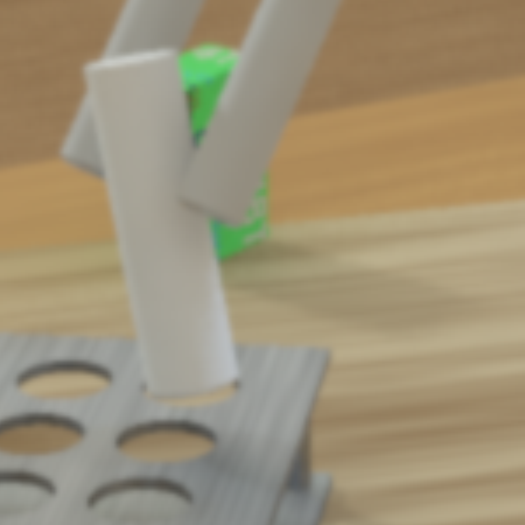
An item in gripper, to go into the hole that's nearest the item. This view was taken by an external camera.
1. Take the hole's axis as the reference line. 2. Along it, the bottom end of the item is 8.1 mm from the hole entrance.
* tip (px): (194, 388)
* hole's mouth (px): (166, 440)
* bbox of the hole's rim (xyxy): [116, 419, 216, 462]
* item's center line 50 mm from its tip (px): (137, 97)
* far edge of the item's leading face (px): (194, 381)
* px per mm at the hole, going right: 5.9
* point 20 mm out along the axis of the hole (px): (161, 332)
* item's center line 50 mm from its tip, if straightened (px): (183, 107)
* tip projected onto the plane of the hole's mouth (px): (195, 431)
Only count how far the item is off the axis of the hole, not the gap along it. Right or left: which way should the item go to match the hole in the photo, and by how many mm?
Left, 5.0 mm
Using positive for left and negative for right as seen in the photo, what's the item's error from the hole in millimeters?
-5.0 mm
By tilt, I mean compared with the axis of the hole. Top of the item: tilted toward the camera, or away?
Away
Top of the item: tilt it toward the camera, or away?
Toward
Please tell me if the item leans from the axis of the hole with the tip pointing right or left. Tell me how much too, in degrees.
right, 9°
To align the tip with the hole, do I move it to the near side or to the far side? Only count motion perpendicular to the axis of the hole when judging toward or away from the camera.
near side
